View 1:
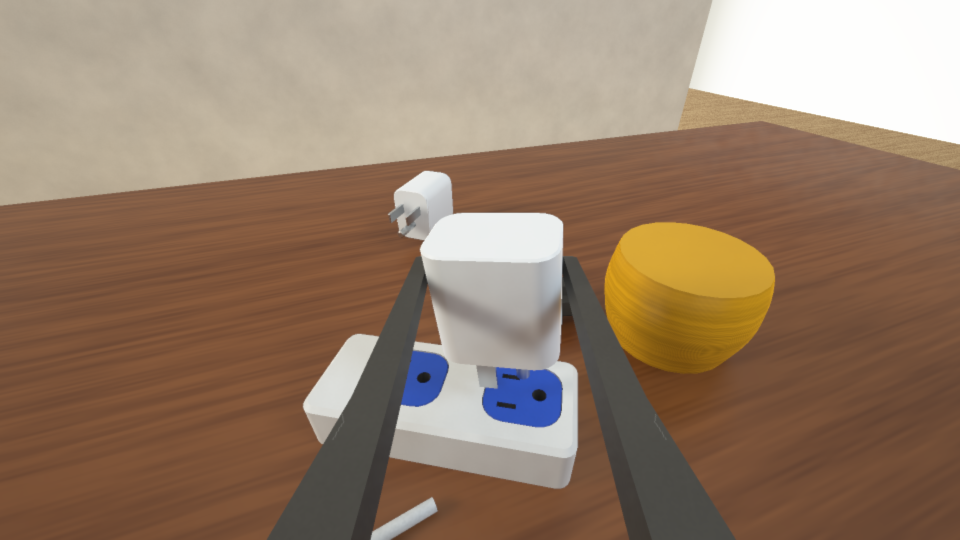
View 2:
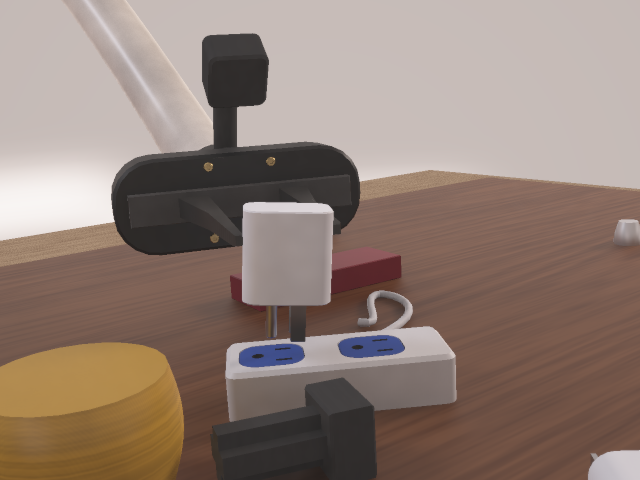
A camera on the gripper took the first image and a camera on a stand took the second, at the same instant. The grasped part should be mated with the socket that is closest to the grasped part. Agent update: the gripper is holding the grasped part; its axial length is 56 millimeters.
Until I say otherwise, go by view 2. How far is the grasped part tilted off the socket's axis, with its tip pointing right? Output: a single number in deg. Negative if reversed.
-5
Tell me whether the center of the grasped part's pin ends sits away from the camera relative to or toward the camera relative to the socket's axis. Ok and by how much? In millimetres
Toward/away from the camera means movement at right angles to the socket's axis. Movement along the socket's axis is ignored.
toward, 0.8 mm
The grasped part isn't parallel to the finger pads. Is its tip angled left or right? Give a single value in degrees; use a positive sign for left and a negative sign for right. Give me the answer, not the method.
5
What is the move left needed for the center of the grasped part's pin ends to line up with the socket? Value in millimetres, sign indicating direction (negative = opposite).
6.3
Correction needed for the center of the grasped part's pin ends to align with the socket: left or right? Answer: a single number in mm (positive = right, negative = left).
-6.3
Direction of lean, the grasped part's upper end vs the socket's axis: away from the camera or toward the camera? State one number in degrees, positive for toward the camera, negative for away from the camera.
-1
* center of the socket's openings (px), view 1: (522, 392)
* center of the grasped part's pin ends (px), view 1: (506, 373)
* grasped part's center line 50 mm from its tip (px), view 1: (494, 253)
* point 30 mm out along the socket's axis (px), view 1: (527, 332)
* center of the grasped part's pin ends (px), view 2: (284, 336)
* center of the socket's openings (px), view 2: (271, 354)
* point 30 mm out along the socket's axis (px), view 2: (266, 288)
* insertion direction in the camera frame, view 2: [0.06, 0.98, 0.21]
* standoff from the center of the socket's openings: 8.0 mm
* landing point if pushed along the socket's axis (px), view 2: (286, 354)
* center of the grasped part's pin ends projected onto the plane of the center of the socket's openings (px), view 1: (506, 388)
